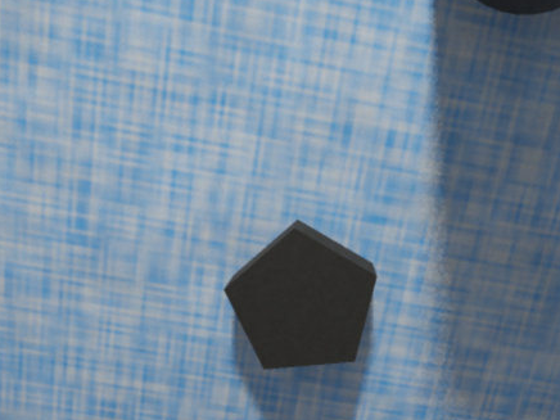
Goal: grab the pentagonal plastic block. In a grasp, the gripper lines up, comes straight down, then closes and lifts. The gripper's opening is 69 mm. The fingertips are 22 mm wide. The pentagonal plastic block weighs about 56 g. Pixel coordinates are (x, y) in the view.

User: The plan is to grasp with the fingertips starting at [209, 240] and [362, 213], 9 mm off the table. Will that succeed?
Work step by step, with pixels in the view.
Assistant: Way in: clear.
The fingers overlap it by 13 mm from their tips.
They meet a corner or a slope.
That's too steep for friction to hold.
Answer: No.
